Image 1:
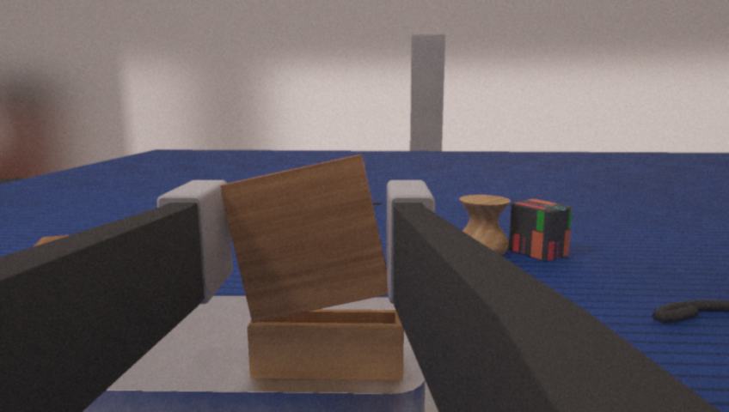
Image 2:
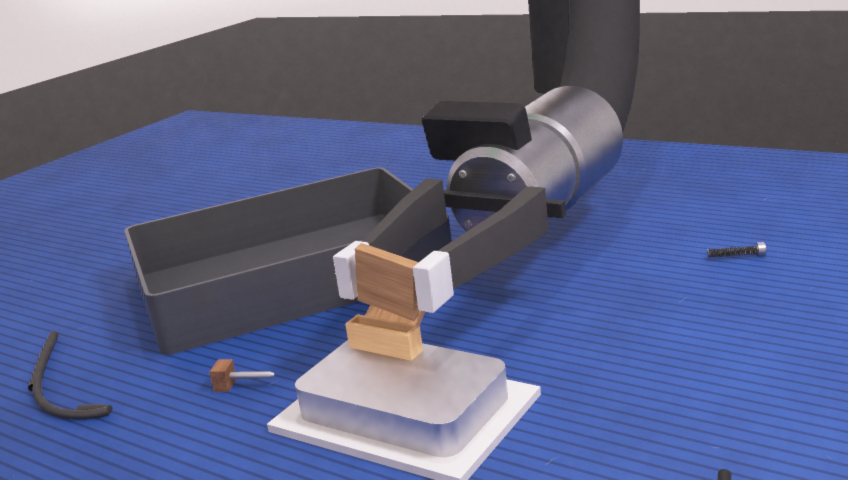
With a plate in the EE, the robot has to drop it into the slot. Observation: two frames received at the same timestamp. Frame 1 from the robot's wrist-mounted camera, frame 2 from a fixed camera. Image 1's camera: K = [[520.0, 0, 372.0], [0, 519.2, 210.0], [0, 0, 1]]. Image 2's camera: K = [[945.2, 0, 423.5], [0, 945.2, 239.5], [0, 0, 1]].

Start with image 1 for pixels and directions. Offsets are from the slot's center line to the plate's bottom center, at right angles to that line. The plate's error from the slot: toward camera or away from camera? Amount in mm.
Toward camera, 7.3 mm.

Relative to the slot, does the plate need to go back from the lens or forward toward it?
Back from the lens, 7.3 mm.

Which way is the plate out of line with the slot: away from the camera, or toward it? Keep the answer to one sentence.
It is out of line toward the camera.

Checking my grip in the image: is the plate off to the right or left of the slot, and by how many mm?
Left, 1.2 mm

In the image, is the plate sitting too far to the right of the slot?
No

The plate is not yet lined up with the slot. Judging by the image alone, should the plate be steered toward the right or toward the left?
Toward the right

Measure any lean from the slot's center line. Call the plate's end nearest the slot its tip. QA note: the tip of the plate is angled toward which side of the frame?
Right

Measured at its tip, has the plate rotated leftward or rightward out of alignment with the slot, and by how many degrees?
Rightward, 11°

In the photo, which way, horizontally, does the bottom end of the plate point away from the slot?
Right

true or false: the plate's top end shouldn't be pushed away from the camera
true
